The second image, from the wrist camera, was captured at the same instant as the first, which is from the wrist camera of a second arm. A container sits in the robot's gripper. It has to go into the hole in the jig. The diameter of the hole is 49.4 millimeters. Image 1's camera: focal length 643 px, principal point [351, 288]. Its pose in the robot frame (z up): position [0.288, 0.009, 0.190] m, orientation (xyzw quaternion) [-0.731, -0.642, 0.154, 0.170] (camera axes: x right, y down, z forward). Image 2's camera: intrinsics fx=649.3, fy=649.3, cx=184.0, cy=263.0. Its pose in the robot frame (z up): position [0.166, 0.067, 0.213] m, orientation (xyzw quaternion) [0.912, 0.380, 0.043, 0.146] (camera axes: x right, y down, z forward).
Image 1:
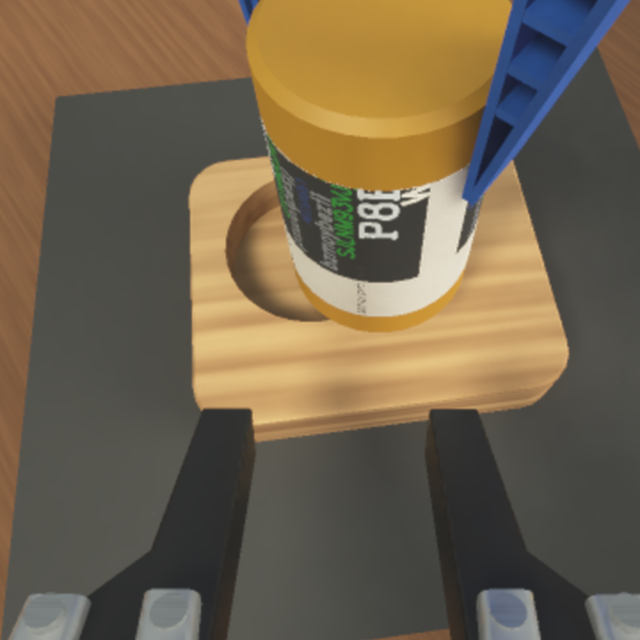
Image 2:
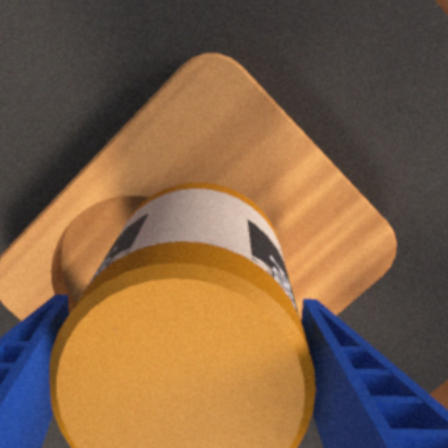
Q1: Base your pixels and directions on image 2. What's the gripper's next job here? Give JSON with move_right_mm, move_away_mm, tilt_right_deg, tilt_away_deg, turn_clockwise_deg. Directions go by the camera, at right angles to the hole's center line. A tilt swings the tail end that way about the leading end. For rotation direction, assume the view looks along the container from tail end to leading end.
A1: {"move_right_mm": -17.2, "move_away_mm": 9.5, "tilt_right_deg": 2, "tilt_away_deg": 0, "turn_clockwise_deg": 0}
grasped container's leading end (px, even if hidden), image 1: [378, 258]
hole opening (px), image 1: [312, 241]
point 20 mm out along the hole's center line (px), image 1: [308, 201]
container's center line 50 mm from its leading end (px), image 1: [380, 134]
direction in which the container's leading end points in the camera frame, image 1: [0.03, 0.46, 0.89]
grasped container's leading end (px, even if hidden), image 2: [198, 261]
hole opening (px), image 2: [134, 278]
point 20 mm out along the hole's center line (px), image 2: [126, 303]
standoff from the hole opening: 2 mm
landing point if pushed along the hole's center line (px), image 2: [198, 259]
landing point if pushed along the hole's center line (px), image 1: [378, 262]
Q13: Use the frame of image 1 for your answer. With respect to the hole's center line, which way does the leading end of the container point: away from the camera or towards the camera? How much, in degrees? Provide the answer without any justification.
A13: towards, 1.2 deg
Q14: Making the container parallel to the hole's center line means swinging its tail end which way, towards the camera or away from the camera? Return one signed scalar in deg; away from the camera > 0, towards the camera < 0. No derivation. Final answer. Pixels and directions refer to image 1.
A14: -1.2
